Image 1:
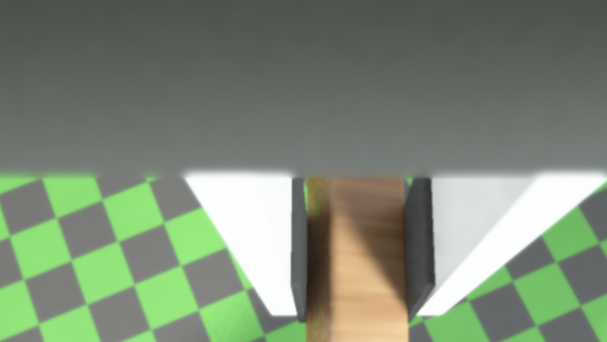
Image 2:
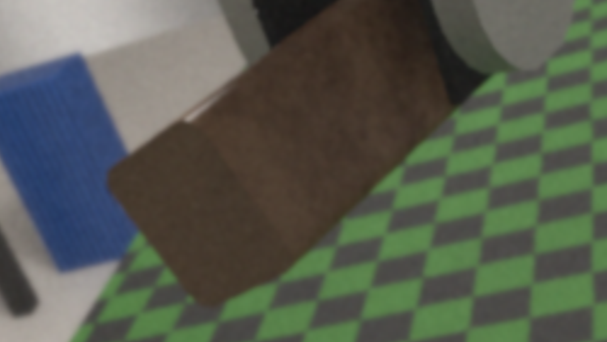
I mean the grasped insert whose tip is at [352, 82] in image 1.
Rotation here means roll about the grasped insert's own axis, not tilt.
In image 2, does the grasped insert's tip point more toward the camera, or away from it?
Toward
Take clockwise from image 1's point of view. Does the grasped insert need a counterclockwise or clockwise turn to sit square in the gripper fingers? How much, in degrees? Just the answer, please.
Counterclockwise, 20.6°
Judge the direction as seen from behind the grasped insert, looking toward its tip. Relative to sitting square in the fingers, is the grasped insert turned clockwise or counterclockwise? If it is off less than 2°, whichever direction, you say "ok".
Clockwise
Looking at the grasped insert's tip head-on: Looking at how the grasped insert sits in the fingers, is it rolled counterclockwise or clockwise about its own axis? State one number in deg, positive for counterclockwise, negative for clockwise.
20.6
